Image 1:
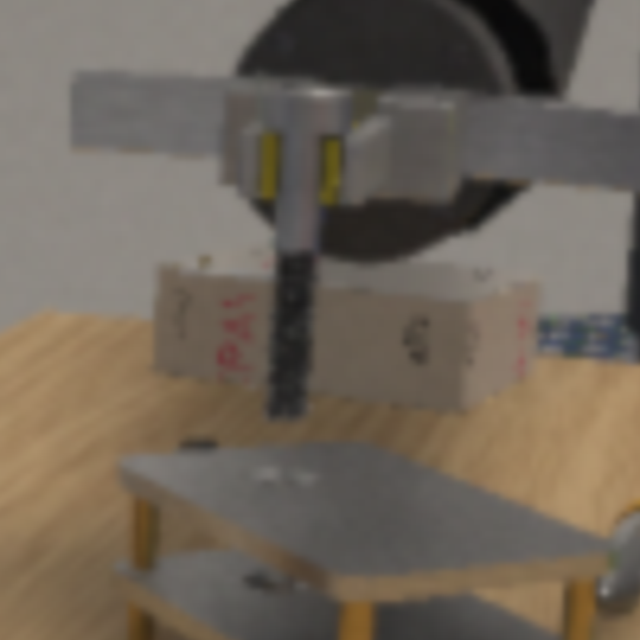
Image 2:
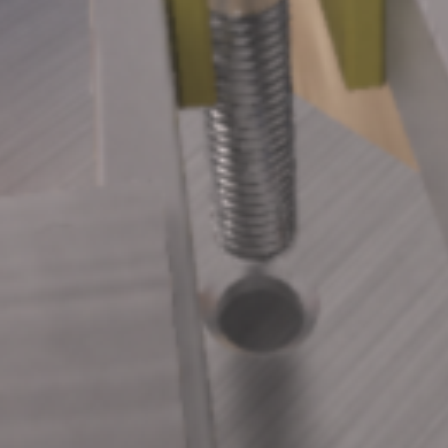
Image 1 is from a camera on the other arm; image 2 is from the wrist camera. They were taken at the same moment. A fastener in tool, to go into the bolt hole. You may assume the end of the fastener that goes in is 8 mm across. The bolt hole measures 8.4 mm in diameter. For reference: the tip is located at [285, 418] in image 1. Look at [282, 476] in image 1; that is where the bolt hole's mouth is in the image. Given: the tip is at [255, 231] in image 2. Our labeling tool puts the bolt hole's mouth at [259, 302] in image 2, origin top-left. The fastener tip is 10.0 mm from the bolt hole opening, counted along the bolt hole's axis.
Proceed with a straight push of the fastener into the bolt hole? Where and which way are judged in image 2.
Yes. It's lined up and straight, so guide it straight in.
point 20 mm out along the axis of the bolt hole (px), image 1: [289, 360]
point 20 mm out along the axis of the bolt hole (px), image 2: [249, 150]
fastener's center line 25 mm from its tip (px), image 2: [241, 18]
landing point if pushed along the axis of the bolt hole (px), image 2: [259, 303]
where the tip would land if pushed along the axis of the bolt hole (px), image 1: [282, 476]
